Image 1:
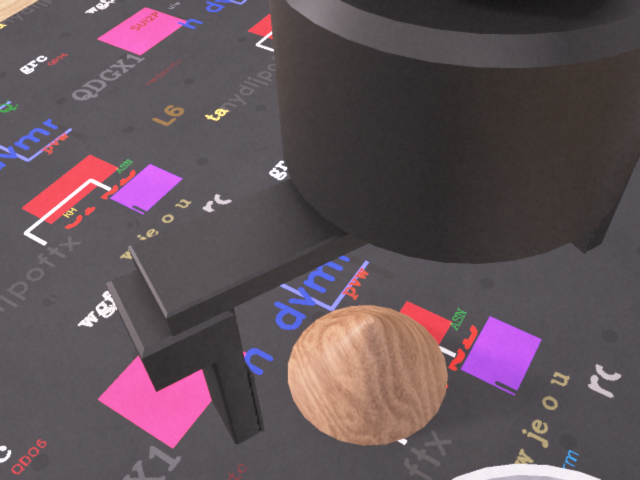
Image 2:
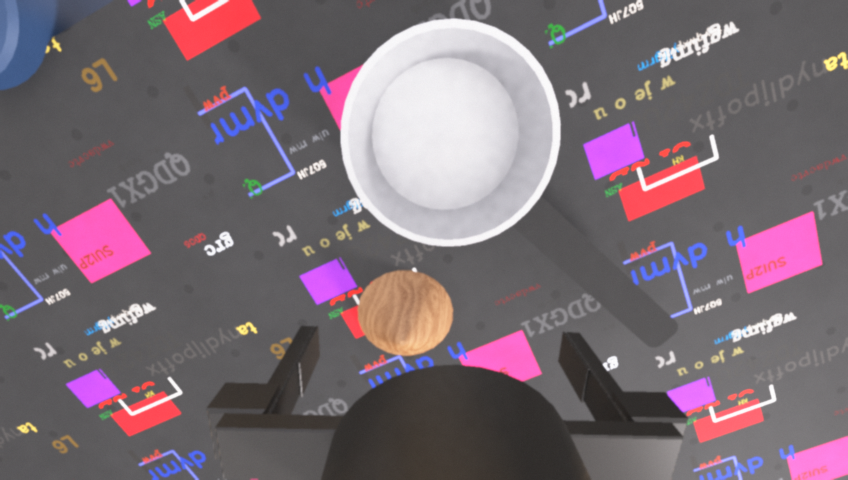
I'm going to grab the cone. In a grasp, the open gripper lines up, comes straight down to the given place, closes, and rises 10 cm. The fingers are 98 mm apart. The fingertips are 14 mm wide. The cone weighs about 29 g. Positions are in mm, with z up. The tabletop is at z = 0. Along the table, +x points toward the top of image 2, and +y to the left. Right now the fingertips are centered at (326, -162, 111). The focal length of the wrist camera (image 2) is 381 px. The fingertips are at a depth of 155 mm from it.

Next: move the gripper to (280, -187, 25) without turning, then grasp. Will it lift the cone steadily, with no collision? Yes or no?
No
